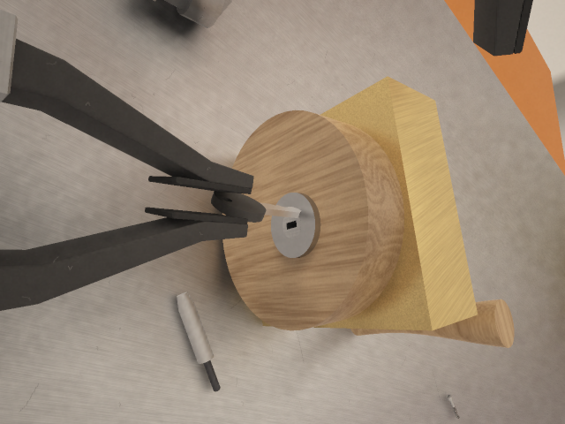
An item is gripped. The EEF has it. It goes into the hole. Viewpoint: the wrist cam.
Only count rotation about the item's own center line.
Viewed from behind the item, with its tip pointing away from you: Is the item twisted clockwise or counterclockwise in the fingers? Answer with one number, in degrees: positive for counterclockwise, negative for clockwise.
-22
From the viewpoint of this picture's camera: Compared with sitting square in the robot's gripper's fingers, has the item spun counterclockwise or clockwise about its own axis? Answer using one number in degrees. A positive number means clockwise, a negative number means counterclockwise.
+22
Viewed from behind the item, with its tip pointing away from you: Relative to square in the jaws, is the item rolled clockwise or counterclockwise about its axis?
Clockwise
